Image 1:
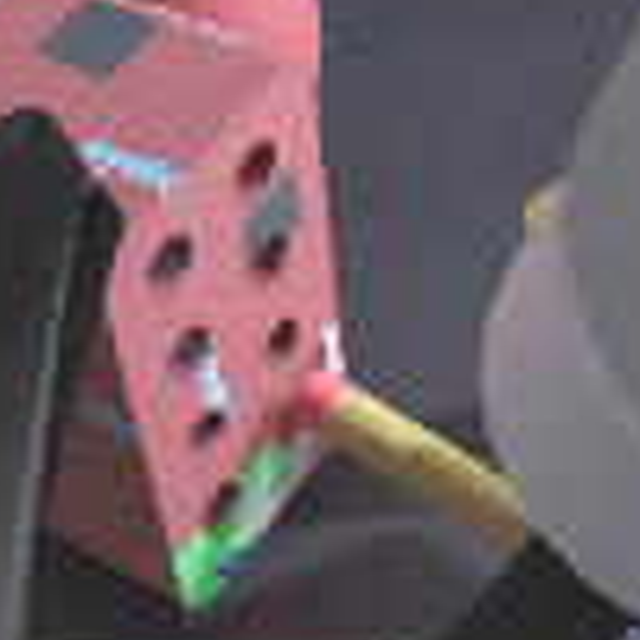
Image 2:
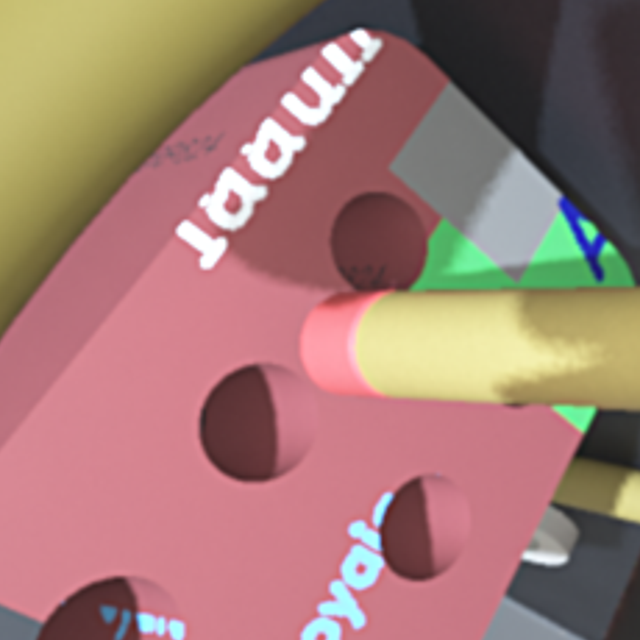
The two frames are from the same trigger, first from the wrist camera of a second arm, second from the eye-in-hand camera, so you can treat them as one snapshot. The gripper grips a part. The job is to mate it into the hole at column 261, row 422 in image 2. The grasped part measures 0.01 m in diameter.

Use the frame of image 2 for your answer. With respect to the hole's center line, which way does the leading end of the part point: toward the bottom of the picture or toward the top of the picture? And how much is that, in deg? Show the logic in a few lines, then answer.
Leading end at (342,343)
30 mm back along its center line: (574,346)
If it were straight, that would be at (553,333)
The difference has a component of 12.6 px toward the bottom of the picture
At about 12.06 px/mm, that's 12.6 / 12.06 = 1.0 mm
Its tail end leans asin(1.0 / 30) = 2° that way, so its leading end points toward the top of the picture
Answer: Up, 2°
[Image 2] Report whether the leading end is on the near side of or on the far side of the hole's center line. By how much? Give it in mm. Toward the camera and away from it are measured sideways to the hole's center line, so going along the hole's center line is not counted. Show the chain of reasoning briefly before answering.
Image 2: leading end at (342,343), hole at (261,422)
Image 1: leading end at (303,391), hole at (279,347)
Let g be the gap along the axis, d the offset away from image 2's camera, and s the offset downward in image 2
s ≈ -7.5 mm
In image 2 it looks 6.3 mm out along the axis: 0.47 g + 0.88 d + 0.06 s = 6.3
In image 1 it looks 7.1 mm out along the axis: 0.91 g + 0.02 d - 0.41 s = 7.1
Solving: g = 4.3 mm, d = 5.4 mm
Answer: Far side, 5.4 mm
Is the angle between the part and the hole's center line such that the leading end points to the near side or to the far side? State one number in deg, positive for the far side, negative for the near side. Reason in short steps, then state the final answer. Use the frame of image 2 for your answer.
If it were straight, the part would be seen about 31° from end-on
It's seen about 36° from end-on
Its tail end leans 36 - 31 = 5° to the far side, so its leading end points to the near side
Answer: -5
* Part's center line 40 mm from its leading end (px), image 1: (492,507)
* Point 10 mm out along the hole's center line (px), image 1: (328,371)
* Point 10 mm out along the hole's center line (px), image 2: (321,424)
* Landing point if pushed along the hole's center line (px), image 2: (317,344)
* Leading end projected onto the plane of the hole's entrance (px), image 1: (283,380)
